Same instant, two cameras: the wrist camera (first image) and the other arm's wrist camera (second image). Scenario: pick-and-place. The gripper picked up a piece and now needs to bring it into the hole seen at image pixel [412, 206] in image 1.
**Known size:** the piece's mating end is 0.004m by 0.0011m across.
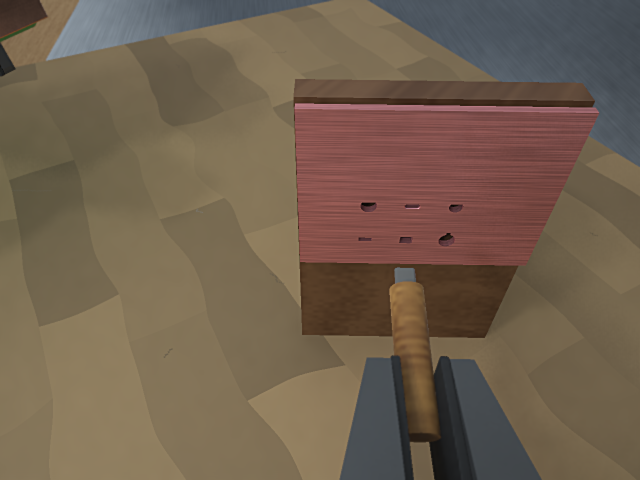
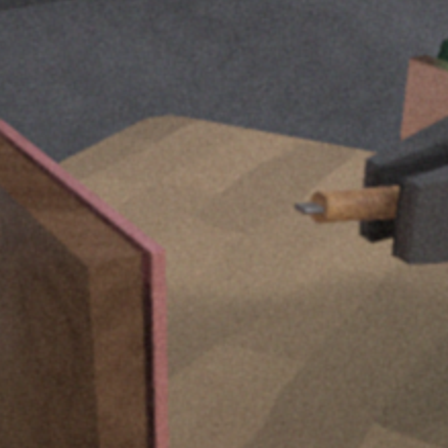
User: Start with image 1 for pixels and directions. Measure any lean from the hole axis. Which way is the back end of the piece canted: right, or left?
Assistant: It's canted left.
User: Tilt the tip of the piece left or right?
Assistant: Left
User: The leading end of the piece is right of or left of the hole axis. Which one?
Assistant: Left
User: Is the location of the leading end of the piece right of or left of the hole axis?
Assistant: Left
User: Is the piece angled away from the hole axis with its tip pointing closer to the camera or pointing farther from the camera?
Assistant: Closer
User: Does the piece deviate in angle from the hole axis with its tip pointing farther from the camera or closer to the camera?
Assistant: Closer
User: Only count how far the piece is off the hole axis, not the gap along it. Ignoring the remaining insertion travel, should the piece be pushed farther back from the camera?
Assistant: Yes.
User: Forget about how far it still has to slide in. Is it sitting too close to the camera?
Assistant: Yes
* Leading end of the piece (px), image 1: (404,269)
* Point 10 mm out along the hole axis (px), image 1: (416,231)
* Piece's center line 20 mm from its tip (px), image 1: (413,367)
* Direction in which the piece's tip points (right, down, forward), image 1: [0.02, -0.82, 0.58]
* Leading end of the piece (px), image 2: (299,209)
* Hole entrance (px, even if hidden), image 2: (90,334)
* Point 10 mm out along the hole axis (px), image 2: (136,322)
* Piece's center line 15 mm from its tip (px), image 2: (361,204)
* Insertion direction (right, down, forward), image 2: [-0.88, 0.29, -0.37]
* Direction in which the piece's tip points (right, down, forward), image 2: [-0.88, 0.18, -0.44]
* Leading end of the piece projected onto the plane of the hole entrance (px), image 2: (105,253)
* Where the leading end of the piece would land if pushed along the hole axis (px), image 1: (387,145)
